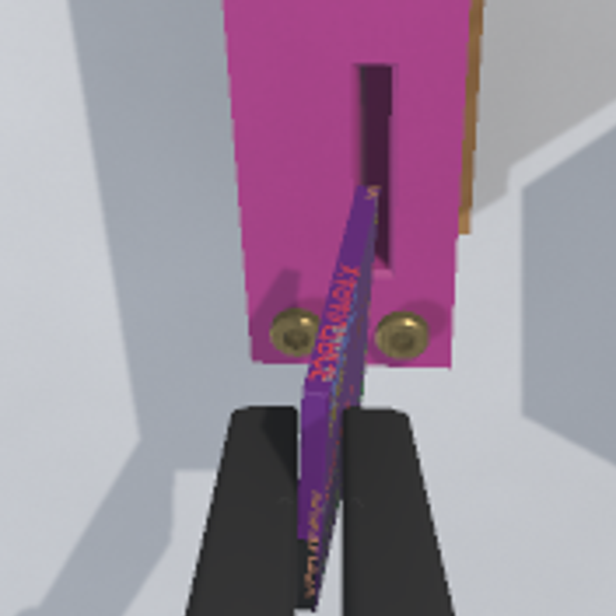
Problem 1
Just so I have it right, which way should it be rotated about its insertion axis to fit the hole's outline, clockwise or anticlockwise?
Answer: Anticlockwise
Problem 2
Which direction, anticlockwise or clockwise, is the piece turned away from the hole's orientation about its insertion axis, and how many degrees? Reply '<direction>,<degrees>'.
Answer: clockwise,3
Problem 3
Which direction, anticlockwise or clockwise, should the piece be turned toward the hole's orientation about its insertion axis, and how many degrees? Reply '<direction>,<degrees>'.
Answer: anticlockwise,3
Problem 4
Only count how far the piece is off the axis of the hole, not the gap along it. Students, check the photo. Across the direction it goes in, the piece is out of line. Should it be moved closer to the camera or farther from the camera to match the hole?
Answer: Closer
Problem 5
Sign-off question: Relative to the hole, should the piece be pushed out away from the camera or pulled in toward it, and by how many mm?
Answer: In toward the camera, 4.0 mm
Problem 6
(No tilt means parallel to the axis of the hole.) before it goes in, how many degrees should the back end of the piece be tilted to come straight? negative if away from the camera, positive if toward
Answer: -7°
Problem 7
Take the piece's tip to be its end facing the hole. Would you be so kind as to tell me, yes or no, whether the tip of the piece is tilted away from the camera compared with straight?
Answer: Yes
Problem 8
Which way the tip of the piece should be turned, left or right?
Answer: It should be turned to the left.
